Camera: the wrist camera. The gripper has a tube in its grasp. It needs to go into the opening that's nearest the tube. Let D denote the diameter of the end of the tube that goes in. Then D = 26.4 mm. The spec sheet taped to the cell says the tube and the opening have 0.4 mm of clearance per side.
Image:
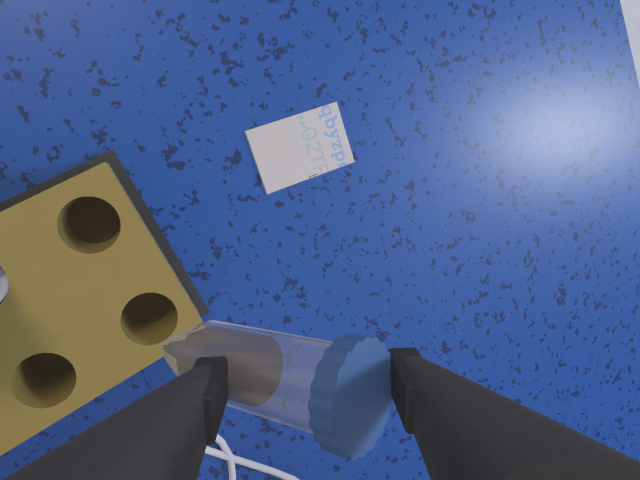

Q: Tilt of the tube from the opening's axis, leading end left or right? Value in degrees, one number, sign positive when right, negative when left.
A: -32
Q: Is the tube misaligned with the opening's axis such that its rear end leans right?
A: Yes
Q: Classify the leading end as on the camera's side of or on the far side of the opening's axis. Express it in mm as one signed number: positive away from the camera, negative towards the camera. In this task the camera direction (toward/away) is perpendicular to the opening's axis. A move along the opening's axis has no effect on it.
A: -5.0
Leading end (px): (167, 347)
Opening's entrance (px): (149, 319)
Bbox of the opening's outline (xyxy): [120, 292, 177, 345]
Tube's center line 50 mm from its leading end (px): (262, 371)
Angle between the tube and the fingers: 51°
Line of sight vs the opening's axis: 16°
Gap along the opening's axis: 62.1 mm
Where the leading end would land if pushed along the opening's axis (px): (158, 307)
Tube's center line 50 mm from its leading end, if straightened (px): (179, 403)
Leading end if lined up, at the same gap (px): (155, 362)
